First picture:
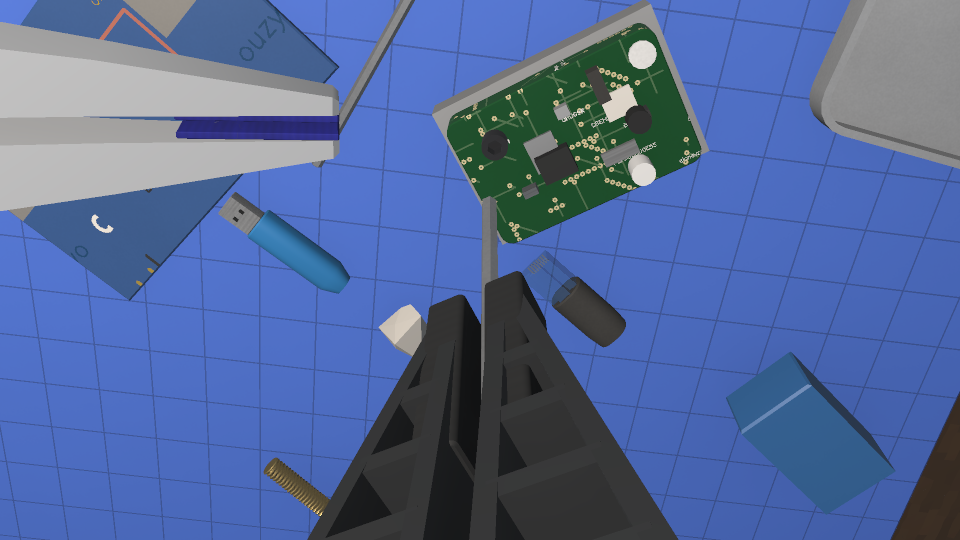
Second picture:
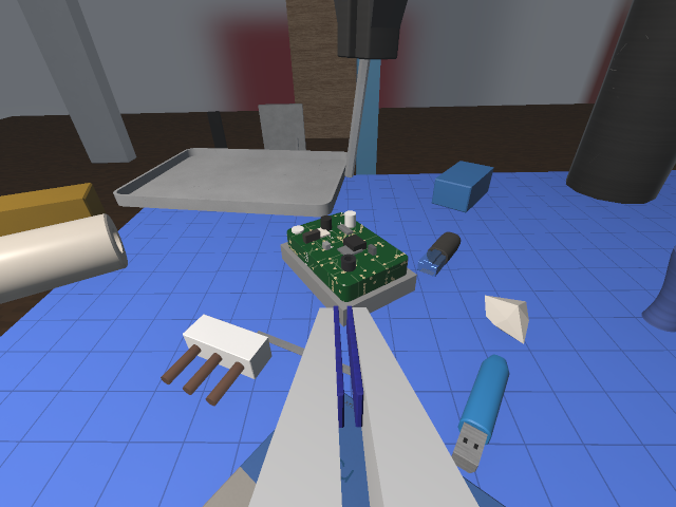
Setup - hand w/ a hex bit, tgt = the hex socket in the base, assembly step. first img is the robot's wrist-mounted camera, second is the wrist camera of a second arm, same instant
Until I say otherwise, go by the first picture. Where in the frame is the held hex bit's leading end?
(489, 202)
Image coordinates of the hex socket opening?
(494, 147)
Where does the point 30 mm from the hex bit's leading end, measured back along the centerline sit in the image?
(489, 271)
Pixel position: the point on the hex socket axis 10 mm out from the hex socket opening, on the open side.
(494, 158)
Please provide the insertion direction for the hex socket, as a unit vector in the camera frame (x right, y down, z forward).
[0.02, -0.44, 0.90]
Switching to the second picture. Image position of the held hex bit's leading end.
(348, 176)
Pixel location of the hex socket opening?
(348, 258)
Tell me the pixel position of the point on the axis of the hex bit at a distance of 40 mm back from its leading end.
(363, 71)
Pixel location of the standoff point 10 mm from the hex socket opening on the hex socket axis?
(348, 241)
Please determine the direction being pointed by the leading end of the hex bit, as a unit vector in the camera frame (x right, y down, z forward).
[-0.12, 0.84, 0.53]
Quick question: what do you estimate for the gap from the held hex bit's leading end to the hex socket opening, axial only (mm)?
44 mm
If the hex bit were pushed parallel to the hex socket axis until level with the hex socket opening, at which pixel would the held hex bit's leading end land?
(349, 259)
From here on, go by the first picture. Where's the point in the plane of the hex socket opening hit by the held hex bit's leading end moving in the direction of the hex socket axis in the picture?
(492, 148)
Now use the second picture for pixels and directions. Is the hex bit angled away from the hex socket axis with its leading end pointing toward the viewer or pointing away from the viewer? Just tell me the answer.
toward
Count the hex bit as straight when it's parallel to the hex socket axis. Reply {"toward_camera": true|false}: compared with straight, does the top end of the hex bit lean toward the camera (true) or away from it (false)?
{"toward_camera": false}
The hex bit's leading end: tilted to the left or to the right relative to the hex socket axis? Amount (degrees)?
left, 8°
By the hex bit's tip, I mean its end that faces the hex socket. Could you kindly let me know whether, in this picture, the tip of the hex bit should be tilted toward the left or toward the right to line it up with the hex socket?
The tip should be tilted toward the right.
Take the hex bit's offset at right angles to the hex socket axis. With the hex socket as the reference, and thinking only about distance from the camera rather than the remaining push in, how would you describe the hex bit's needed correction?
Further from the camera
